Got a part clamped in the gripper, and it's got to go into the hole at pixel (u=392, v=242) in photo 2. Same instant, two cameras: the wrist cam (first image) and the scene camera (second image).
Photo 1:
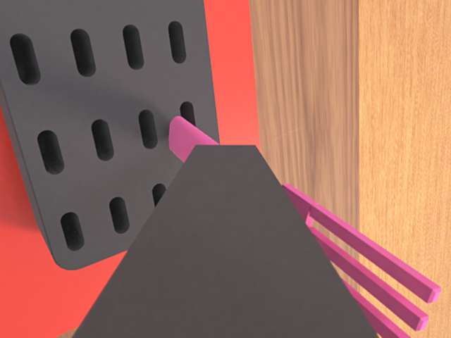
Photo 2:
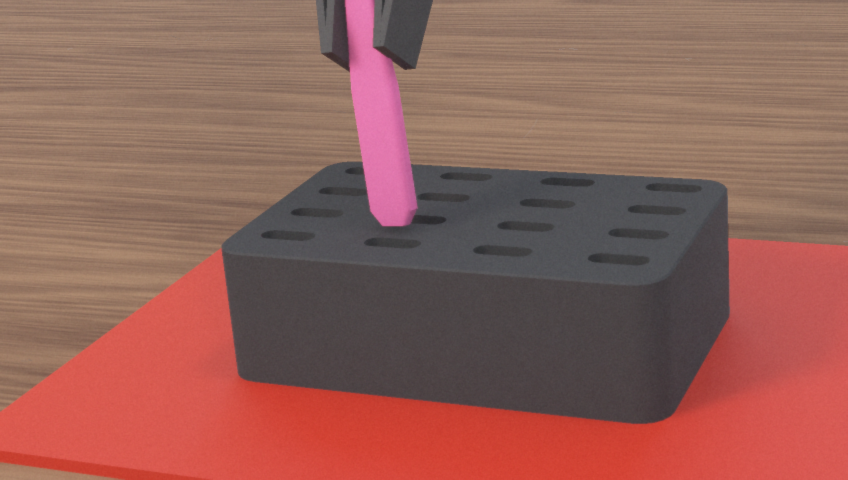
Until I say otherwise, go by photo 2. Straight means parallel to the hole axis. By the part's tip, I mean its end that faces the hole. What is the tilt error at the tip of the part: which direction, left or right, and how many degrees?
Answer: Right, 3.6°

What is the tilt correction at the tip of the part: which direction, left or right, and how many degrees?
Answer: Left, 3.6°

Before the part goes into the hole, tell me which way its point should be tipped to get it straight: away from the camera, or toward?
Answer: Away

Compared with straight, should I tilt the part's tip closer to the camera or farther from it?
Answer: Farther from the camera.

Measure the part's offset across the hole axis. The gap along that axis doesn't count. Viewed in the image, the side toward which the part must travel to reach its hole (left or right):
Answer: Left

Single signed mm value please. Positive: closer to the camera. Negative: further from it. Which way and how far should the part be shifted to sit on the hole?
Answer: 8

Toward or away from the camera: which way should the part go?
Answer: Toward the camera
